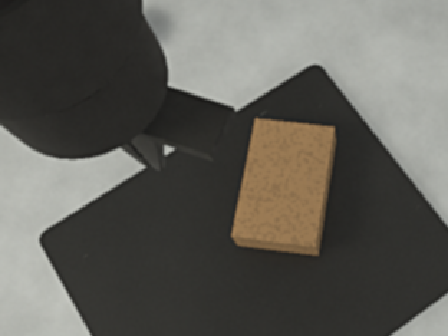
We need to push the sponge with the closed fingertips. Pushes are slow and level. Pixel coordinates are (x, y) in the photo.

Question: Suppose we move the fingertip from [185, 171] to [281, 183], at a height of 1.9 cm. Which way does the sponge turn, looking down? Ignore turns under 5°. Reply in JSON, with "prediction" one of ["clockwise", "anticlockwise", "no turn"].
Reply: {"prediction": "no turn"}
